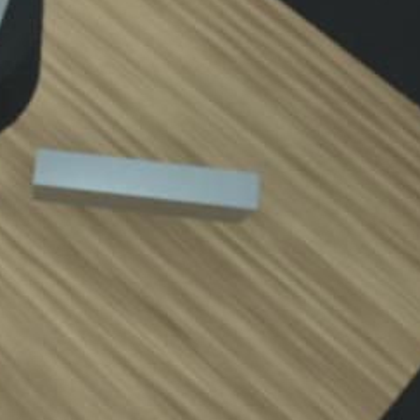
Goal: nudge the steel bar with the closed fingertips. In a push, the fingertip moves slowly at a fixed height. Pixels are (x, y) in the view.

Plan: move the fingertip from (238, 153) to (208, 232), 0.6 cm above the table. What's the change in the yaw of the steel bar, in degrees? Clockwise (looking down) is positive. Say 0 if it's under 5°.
31
